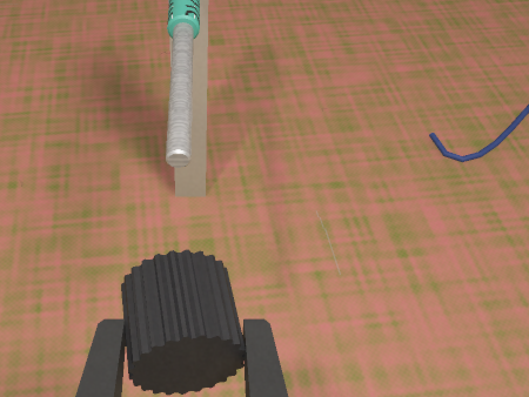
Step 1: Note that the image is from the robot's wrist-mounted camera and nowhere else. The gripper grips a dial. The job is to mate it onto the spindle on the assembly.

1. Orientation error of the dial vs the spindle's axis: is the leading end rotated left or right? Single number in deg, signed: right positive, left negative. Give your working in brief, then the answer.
Leading end at (175, 282)
10 mm back along its center line: (183, 335)
If it were straight, that would be at (173, 336)
The difference has a component of 10.3 px right
At about 6.28 px/mm, that's 10.3 / 6.28 = 1.6 mm
Its rear end leans asin(1.6 / 10) = 9° that way, so its leading end points left
Final answer: -9
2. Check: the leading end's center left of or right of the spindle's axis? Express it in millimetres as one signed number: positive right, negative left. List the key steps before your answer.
Leading end at (175, 282), spindle at (178, 160)
Gap along the axis ≈ 28.0 mm
Pushed straight on, it lands at (179, 164)
Its miss has a component of 1.1 px right
Scale that way ≈ 4.96 px/mm
Offset = 1.1 / 4.96 = 0.2 mm
Final answer: 0.2
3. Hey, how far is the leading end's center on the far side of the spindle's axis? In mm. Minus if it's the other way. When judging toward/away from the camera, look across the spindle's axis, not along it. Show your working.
Leading end at (175, 282), spindle at (178, 160)
Gap along the axis ≈ 28.0 mm
Pushed straight on, it lands at (179, 164)
Its miss has a component of 4.2 px away from the camera
Scale that way ≈ 3.45 px/mm
Offset = 4.2 / 3.45 = 1.2 mm
Final answer: 1.2
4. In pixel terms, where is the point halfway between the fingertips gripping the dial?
(184, 325)
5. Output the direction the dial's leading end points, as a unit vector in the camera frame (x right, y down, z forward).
[-0.16, -0.69, 0.71]
